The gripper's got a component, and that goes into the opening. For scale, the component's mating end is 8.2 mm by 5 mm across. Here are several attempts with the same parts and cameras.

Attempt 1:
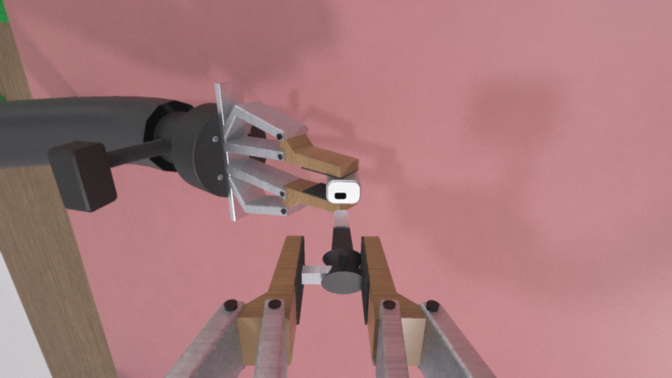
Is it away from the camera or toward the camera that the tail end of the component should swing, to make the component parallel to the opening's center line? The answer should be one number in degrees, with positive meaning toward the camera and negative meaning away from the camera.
0

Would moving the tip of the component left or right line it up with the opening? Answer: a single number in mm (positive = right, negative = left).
0

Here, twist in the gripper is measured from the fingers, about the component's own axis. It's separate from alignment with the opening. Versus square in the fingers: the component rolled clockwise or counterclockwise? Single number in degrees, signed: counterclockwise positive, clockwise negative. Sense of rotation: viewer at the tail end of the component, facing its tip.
0

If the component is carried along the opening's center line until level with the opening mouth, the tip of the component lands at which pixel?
[340, 195]

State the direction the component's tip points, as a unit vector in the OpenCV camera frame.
[-0.01, -0.41, 0.91]

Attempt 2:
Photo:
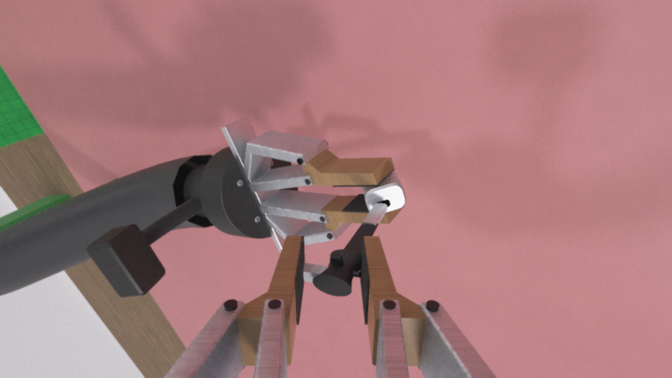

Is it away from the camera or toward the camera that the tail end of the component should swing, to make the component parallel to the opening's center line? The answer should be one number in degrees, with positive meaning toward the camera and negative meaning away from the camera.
+1

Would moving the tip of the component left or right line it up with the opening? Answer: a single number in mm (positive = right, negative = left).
+2

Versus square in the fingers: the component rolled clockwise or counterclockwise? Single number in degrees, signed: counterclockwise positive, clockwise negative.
+13

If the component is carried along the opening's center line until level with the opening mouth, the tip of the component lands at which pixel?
[380, 205]

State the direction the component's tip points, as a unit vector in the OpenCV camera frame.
[0.41, -0.50, 0.76]

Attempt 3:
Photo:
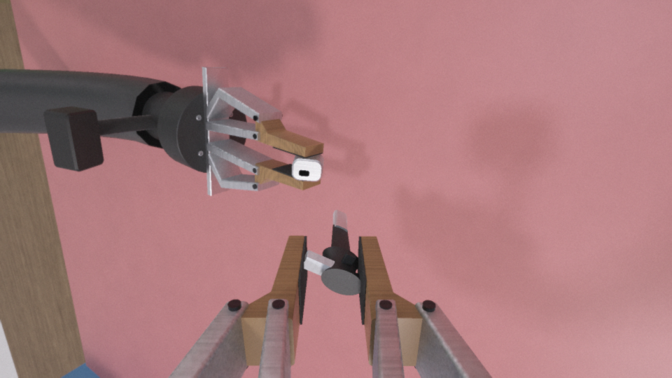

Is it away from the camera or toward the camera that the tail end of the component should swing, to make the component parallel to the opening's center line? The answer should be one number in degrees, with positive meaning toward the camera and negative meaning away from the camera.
0

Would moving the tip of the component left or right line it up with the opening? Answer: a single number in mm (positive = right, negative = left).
-27

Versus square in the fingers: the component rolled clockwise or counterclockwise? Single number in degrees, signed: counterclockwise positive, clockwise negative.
-27

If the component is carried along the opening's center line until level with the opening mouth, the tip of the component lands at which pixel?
[338, 178]

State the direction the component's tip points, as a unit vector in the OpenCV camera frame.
[-0.01, -0.39, 0.92]

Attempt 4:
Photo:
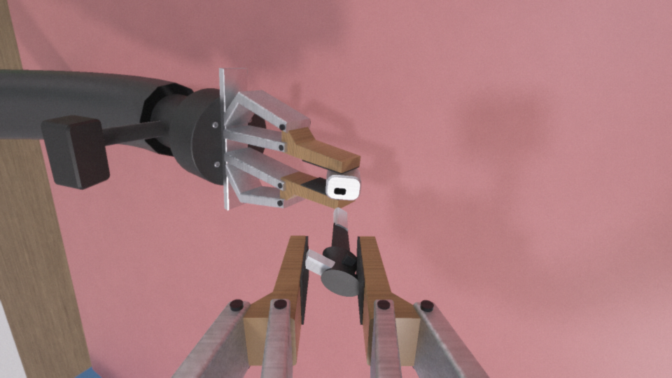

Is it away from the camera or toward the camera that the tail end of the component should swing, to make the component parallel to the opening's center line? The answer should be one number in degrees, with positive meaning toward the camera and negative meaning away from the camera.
+1

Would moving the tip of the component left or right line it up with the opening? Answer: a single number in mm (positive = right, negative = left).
0

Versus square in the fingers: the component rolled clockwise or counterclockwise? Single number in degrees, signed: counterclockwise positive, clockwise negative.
-31

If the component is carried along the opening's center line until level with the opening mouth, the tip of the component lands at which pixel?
[339, 195]

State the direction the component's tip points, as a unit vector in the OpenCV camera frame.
[0.00, -0.42, 0.91]

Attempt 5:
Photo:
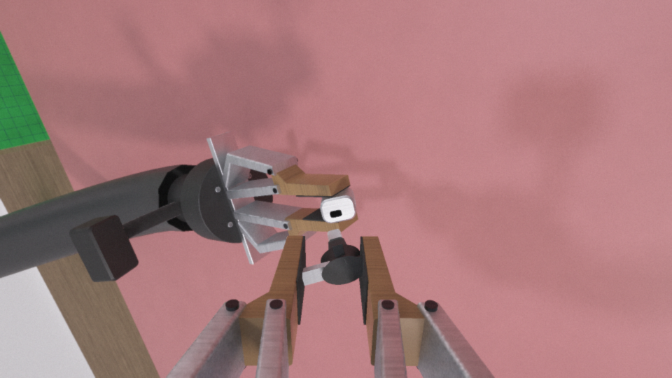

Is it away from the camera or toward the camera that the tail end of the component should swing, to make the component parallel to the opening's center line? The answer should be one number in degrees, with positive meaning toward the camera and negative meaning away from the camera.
-11

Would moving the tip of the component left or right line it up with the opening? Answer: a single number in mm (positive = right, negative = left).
0

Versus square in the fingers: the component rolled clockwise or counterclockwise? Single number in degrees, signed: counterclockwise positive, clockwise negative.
+15

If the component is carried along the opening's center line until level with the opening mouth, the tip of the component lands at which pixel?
[335, 219]

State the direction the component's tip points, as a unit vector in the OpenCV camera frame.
[-0.08, -0.14, 0.99]
